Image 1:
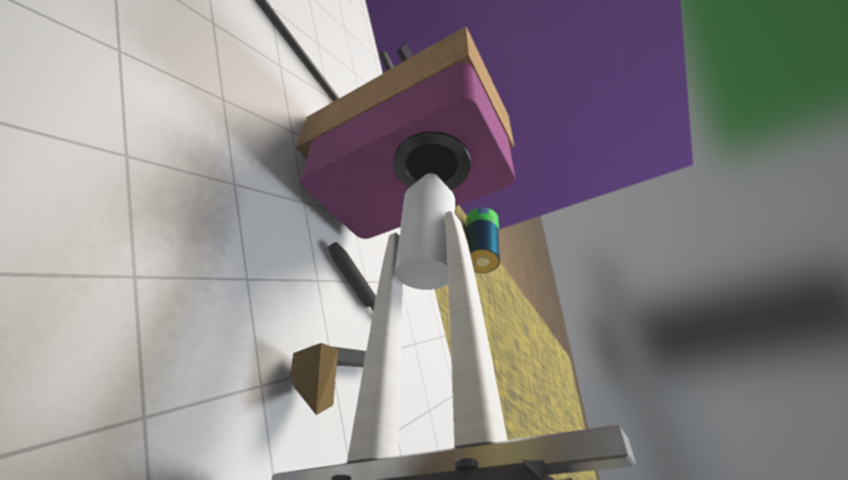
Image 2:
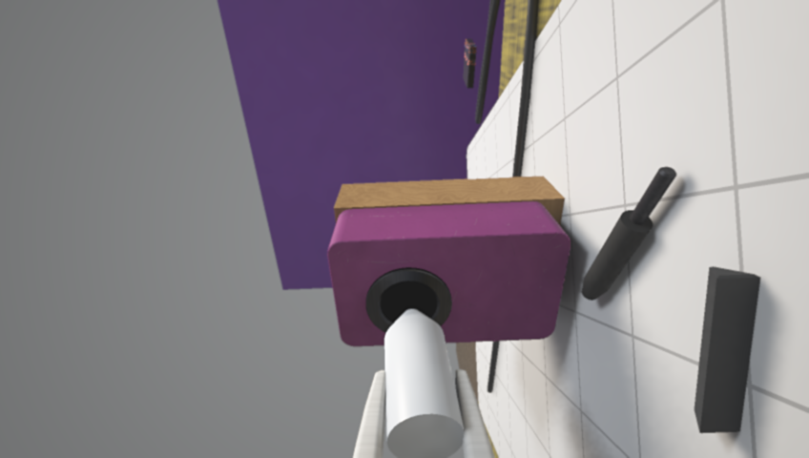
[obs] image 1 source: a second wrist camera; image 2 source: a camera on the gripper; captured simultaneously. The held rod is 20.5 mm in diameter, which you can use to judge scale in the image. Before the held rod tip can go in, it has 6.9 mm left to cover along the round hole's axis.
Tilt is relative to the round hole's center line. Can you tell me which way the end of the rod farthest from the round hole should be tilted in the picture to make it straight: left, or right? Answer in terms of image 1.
Right
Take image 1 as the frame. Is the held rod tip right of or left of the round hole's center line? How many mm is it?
Left, 0.4 mm
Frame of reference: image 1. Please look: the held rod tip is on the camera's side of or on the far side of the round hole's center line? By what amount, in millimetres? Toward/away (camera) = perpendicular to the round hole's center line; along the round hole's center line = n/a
Far side, 1.3 mm
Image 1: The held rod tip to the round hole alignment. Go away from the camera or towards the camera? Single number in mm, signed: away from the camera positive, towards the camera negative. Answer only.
-1.3
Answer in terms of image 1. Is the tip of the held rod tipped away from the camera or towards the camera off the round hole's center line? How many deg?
Towards, 1°
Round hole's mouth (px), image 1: (432, 166)
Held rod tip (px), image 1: (430, 179)
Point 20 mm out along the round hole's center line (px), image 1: (431, 198)
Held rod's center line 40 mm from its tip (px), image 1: (425, 254)
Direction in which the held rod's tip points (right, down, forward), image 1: [0.06, -0.79, 0.62]
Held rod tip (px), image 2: (411, 316)
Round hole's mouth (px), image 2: (408, 306)
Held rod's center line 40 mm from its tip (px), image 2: (422, 410)
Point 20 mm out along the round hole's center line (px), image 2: (410, 343)
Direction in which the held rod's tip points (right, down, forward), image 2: [-0.06, -0.46, 0.88]
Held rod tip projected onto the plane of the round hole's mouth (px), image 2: (411, 304)
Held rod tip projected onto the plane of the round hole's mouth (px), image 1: (431, 168)
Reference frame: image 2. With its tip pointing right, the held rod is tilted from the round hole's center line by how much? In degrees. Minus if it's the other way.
-3
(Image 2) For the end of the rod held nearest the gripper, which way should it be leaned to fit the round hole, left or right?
left
